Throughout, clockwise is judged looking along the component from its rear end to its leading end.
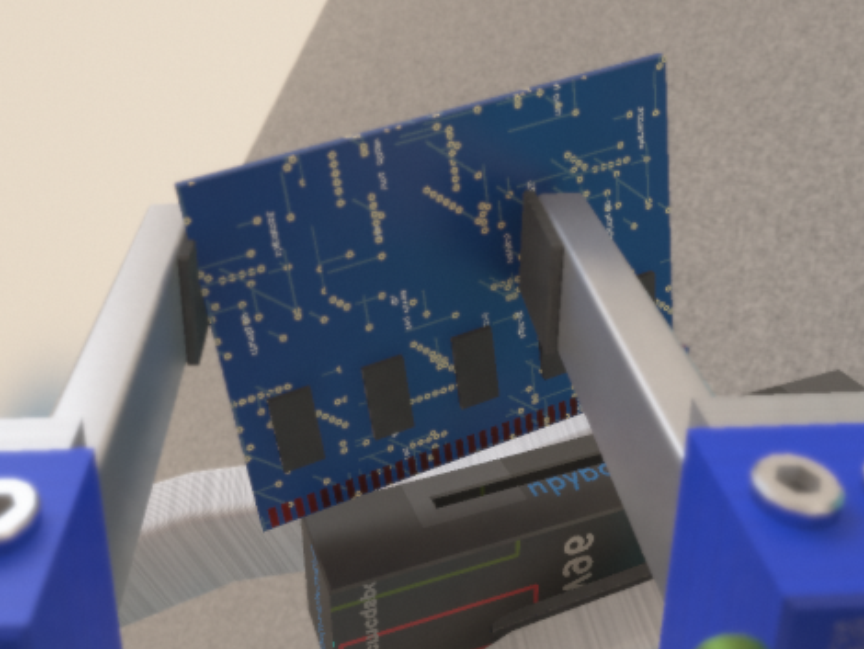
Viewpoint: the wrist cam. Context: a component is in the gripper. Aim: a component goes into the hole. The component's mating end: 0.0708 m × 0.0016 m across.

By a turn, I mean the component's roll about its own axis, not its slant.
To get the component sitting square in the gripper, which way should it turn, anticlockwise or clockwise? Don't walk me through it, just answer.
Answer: clockwise

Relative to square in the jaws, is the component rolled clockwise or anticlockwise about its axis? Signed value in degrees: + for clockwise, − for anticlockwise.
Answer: -17
